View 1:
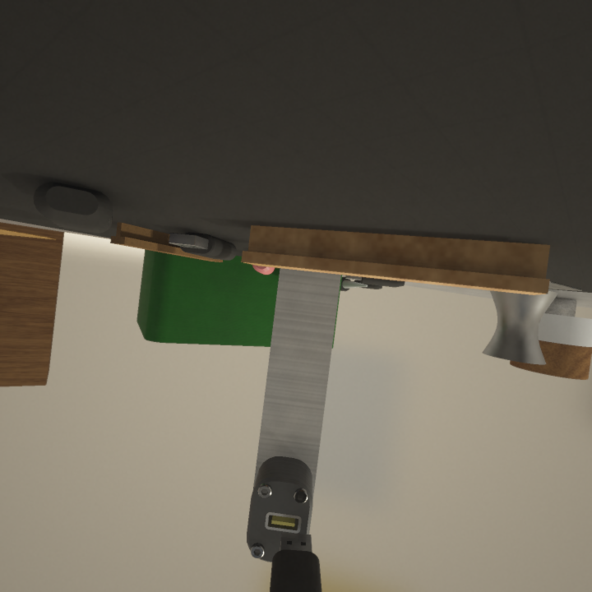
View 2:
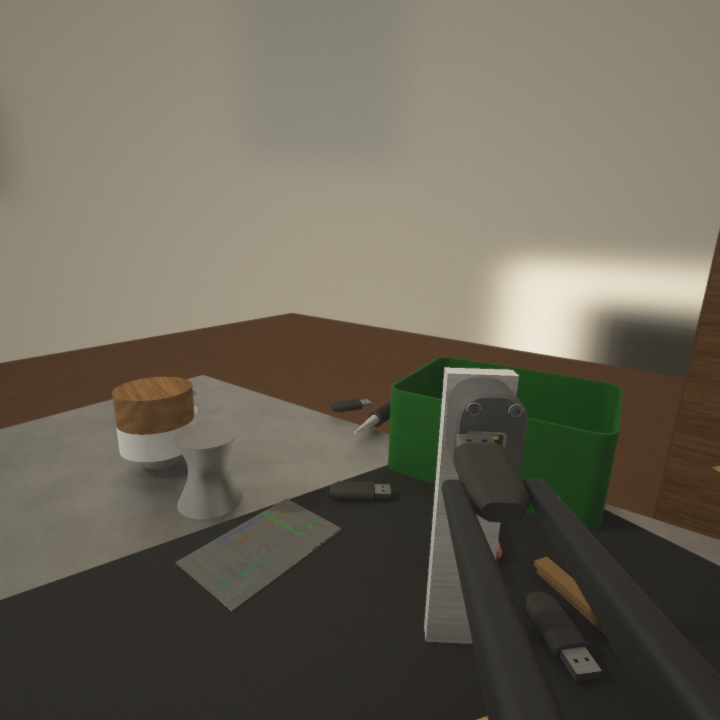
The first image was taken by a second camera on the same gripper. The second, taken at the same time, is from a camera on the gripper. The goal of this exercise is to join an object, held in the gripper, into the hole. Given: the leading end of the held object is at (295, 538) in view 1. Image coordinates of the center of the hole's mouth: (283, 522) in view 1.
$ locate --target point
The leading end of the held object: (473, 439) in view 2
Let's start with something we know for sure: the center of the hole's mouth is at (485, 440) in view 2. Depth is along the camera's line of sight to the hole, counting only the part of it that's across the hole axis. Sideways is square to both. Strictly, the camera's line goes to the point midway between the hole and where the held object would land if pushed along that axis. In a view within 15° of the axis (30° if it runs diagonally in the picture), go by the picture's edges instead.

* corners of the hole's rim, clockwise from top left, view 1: (268, 514), (299, 518), (297, 530), (267, 526)
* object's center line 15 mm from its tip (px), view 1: (295, 568)
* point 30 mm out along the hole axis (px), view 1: (276, 580)
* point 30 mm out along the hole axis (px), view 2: (509, 484)
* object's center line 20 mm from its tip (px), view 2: (484, 466)
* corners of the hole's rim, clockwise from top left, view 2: (469, 433), (503, 435), (502, 447), (468, 446)
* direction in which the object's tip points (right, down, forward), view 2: [0.07, -0.25, 0.97]
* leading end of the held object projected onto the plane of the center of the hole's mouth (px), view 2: (470, 433)
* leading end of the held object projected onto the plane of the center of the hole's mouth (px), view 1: (296, 530)
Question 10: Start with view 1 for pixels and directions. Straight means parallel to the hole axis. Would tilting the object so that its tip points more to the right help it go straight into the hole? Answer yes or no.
yes
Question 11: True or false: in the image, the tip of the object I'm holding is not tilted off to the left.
False
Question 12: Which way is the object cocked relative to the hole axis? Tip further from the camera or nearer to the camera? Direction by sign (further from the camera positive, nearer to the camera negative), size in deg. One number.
-1
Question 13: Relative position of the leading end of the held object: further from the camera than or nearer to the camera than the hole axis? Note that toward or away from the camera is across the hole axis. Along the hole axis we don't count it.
further
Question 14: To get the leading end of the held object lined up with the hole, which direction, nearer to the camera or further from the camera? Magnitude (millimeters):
3 mm nearer
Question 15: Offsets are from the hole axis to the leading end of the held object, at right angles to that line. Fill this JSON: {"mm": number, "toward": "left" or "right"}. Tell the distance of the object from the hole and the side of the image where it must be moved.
{"mm": 6, "toward": "left"}
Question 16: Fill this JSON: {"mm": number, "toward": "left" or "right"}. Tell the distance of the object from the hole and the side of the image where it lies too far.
{"mm": 6, "toward": "right"}
